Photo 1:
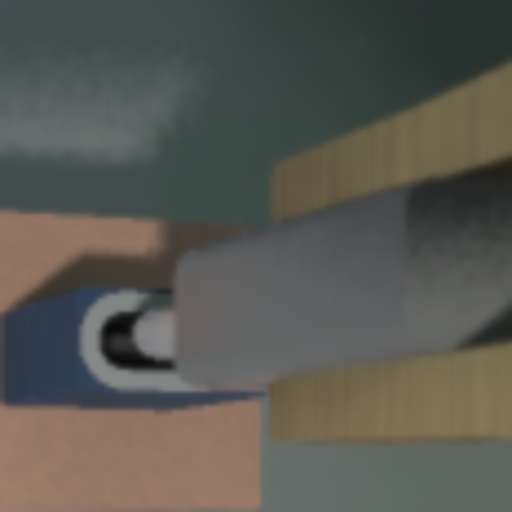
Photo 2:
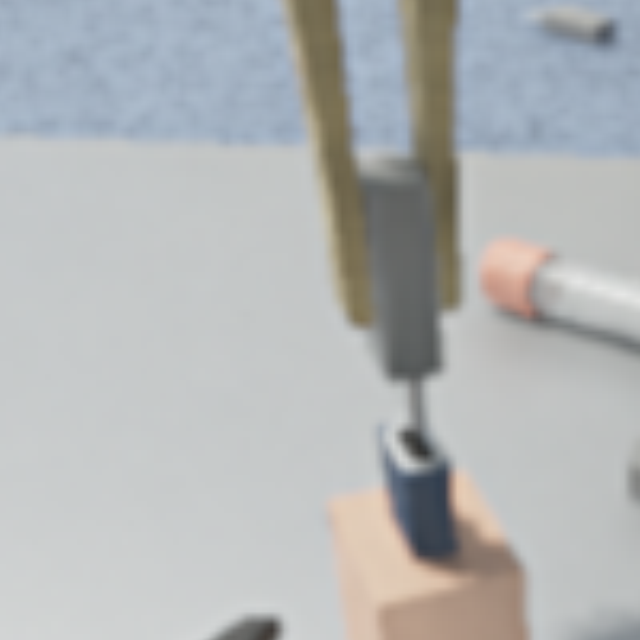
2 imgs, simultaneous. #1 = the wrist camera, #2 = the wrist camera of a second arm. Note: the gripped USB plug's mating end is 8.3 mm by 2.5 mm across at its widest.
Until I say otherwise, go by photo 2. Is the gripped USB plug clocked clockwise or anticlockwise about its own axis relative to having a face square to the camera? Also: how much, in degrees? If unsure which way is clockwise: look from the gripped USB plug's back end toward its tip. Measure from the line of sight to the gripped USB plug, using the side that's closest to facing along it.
Can't tell exactly from this view: probably between 1 deg clockwise and 39 deg anticlockwise. A closer look or another angle would help.
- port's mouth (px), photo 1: (173, 342)
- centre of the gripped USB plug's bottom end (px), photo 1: (203, 336)
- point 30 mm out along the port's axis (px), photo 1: (478, 276)
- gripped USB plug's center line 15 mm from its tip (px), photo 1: (343, 305)
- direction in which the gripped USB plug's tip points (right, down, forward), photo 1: [-0.29, 0.00, 0.96]
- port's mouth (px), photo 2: (414, 444)
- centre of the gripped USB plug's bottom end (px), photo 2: (411, 416)
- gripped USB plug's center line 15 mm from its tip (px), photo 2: (399, 295)
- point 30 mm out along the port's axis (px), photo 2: (388, 198)
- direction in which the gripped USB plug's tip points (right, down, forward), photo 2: [0.00, 0.84, 0.55]
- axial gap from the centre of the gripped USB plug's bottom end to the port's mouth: 3.8 mm
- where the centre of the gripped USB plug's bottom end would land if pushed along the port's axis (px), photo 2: (414, 444)
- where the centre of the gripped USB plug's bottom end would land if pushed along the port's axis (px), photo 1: (173, 342)
